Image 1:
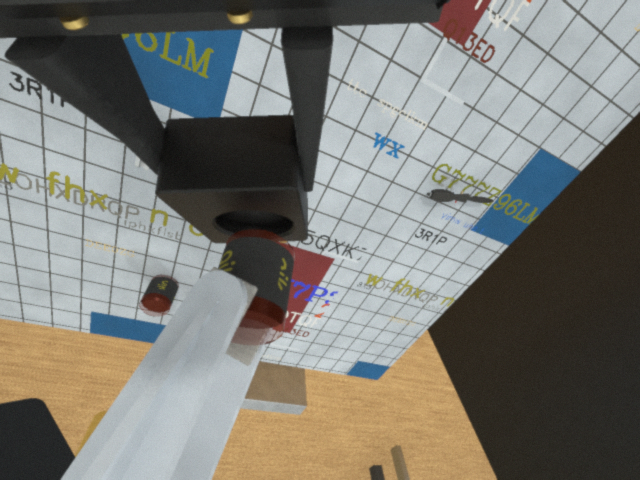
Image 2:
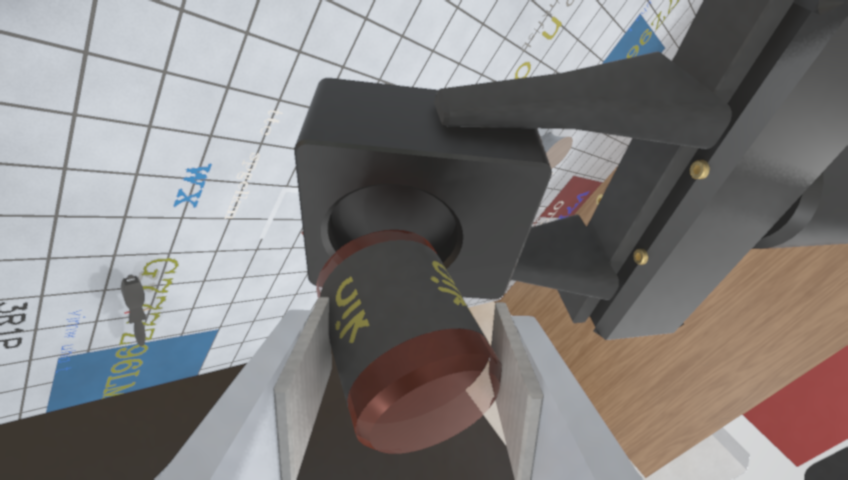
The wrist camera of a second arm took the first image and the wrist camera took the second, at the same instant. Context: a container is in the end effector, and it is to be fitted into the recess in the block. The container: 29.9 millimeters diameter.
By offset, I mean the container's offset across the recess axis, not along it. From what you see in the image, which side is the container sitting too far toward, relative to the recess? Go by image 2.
The left
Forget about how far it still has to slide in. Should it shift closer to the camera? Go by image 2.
Yes
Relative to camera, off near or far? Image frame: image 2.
Far
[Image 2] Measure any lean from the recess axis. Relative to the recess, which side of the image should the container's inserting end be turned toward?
Right
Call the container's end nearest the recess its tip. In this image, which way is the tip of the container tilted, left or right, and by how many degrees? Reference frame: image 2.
Left, 21.2 degrees
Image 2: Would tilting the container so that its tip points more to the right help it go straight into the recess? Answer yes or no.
yes
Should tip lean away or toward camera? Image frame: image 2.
toward
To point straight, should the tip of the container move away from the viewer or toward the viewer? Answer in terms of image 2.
toward
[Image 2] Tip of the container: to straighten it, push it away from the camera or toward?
Toward
